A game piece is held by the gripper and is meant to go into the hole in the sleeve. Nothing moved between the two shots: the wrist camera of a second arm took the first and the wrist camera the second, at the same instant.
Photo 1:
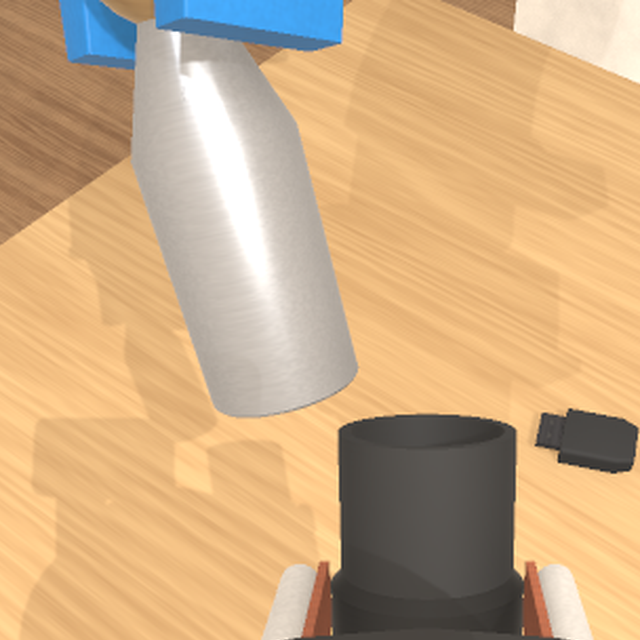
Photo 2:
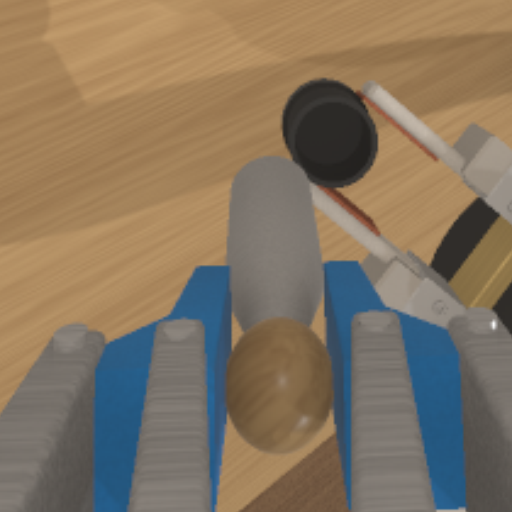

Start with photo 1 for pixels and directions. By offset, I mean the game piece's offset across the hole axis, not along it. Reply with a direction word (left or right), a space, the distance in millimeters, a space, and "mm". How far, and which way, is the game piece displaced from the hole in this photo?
left 18.8 mm
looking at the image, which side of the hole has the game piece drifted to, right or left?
left
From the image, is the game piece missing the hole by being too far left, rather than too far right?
Yes
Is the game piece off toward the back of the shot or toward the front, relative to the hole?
Toward the back
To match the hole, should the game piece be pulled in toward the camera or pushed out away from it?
Pulled in
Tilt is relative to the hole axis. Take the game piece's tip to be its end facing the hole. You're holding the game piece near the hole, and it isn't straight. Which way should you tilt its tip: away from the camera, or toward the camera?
toward
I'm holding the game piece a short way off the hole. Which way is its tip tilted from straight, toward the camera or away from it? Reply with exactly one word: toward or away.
away
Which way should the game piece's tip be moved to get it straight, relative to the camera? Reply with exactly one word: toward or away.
toward
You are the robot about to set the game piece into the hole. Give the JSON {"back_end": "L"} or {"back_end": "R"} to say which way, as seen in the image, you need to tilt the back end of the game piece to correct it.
{"back_end": "R"}
